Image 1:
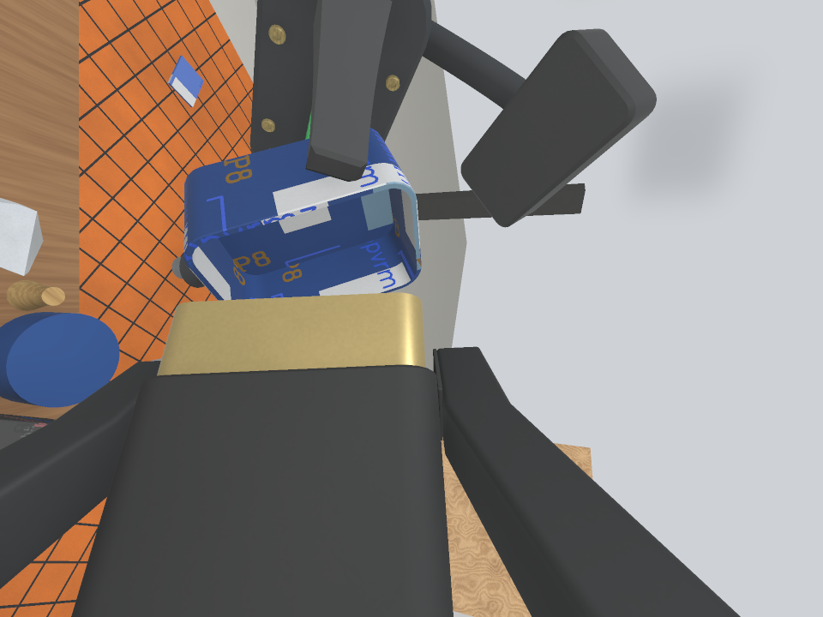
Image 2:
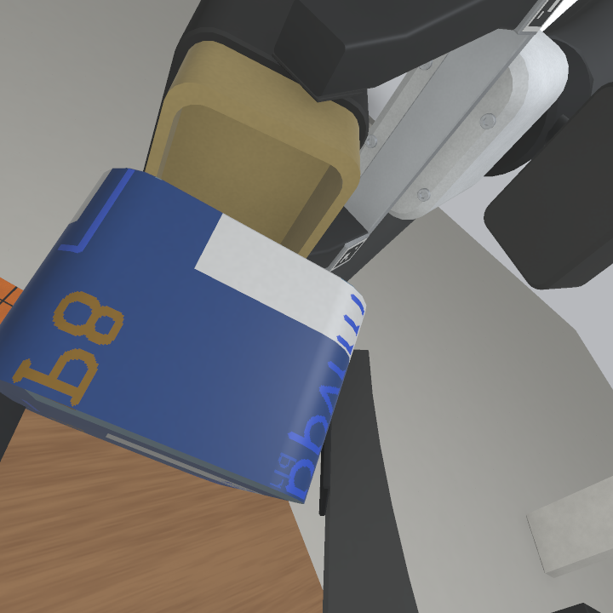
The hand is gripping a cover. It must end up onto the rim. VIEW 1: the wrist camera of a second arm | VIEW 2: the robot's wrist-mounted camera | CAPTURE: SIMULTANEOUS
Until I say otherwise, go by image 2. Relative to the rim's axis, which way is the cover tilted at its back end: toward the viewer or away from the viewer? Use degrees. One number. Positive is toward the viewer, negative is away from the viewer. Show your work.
If it were straight, the cover would be seen about 52° from end-on
It's seen about 69° from end-on
Its back end leans 69 - 52 = 17° away from the viewer, so its leading end points toward the viewer
=> -17
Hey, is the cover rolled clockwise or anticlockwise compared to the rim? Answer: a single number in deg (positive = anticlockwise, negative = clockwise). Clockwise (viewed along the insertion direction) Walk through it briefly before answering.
Across its leading end, its midline runs from (100, 241) to (305, 344)
Matched to the rim, that would run from (100, 242) to (306, 343)
So it's rolled about 1° clockwise
=> -1
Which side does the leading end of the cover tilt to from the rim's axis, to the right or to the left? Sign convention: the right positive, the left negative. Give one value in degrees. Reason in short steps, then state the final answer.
Leading end at (209, 296)
20 mm back along its center line: (159, 398)
If it were straight, that would be at (185, 394)
The difference has a component of 25.4 px to the left
At about 6.45 px/mm, that's 25.4 / 6.45 = 3.9 mm
Its back end leans asin(3.9 / 20) = 11° that way, so its leading end points to the right
=> 11
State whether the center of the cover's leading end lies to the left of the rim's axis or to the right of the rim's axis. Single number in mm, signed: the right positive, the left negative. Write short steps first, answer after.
Leading end at (209, 296), rim at (227, 226)
Gap along the axis ≈ 19.1 mm
Pushed straight on, it lands at (226, 225)
Its miss has a component of 1.9 px to the left
Scale that way ≈ 4.93 px/mm
Offset = 1.9 / 4.93 = 0.4 mm
=> -0.4
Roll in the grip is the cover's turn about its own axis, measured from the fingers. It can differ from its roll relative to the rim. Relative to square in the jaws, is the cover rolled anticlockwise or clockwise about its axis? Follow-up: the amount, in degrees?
25 degrees clockwise
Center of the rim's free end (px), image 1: (316, 331)
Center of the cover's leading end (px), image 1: (322, 267)
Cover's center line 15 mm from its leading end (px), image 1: (312, 232)
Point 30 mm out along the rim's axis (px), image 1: (324, 234)
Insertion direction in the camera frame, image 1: [0.04, 0.90, -0.44]
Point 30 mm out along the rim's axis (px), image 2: (199, 346)
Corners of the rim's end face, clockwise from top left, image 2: (172, 69), (372, 166), (261, 320), (117, 273)
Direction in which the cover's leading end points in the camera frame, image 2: [0.32, -0.85, 0.41]
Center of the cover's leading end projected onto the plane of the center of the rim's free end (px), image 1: (317, 331)
